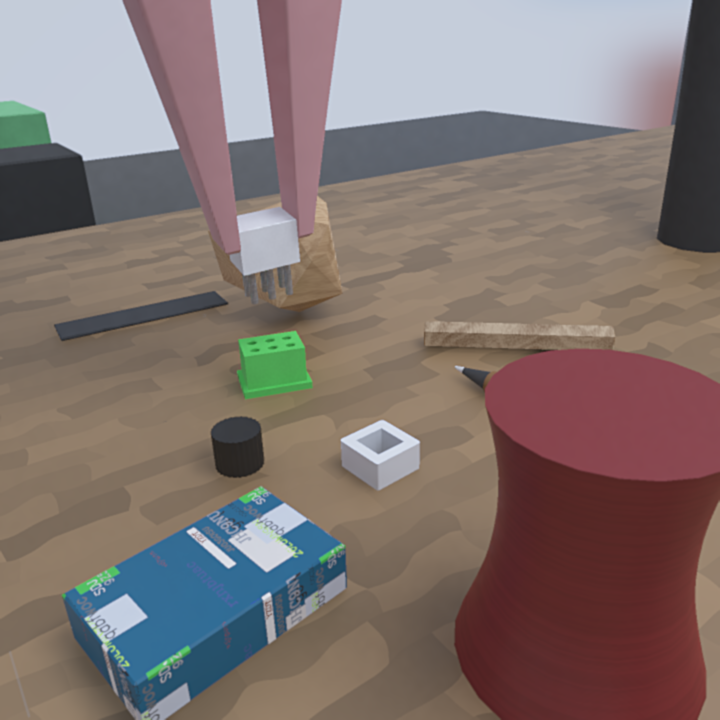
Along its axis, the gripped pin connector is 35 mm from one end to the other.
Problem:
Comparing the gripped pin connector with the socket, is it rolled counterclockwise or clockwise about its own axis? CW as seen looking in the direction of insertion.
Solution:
counterclockwise
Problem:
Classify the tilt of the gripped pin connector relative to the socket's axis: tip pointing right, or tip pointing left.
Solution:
right
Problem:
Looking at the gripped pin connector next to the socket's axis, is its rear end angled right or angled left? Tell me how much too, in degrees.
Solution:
left, 2 degrees
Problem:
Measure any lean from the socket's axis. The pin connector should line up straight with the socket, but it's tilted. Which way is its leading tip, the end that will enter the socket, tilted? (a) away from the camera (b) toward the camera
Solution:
a
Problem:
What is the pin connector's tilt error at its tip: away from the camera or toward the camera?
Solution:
The tip is off by 7° away from the camera.
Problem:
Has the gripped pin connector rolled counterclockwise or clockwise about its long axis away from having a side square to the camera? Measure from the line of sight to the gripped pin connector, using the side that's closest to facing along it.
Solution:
counterclockwise
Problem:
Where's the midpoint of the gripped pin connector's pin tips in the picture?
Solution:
x=269, y=294
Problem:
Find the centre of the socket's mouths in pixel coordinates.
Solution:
x=270, y=343
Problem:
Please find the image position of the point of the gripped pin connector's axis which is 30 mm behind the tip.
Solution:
x=261, y=230
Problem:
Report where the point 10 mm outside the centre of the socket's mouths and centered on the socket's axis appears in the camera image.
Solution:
x=269, y=323
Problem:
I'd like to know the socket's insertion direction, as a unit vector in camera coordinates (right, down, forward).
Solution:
[0.02, 0.89, 0.45]
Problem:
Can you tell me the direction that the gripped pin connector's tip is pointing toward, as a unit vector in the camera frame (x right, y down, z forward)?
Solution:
[0.03, 0.83, 0.55]
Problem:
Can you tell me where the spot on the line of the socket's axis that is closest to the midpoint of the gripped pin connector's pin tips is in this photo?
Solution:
x=266, y=294
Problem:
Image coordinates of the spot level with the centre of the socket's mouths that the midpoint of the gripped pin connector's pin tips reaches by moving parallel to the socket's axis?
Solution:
x=273, y=343
